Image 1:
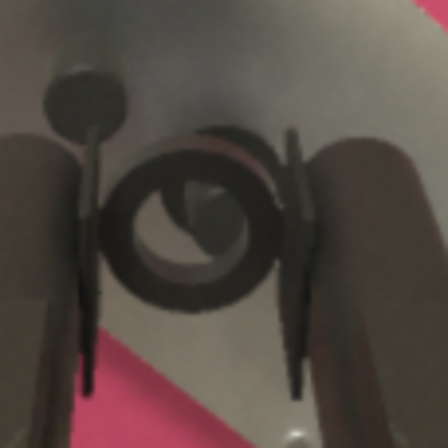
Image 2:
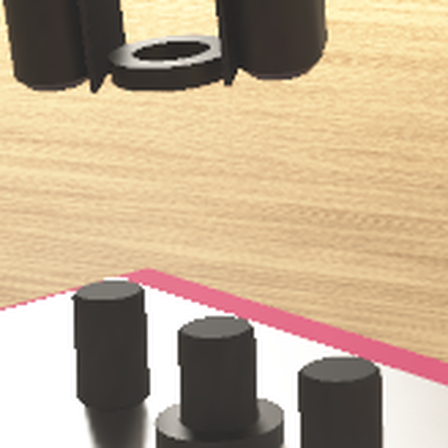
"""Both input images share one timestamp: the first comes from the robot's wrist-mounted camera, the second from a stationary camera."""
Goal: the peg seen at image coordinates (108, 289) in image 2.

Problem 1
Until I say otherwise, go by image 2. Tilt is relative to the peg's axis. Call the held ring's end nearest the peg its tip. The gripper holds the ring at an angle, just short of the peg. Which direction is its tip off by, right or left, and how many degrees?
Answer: Right, 3 degrees

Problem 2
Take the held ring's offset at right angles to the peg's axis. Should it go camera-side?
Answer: No.

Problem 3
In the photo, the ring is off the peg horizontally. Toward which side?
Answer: The right side

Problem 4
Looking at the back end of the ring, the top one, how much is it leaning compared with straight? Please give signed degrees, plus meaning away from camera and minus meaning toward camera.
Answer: -4°

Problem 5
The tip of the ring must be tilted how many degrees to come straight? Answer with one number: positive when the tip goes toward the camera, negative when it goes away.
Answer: +4°
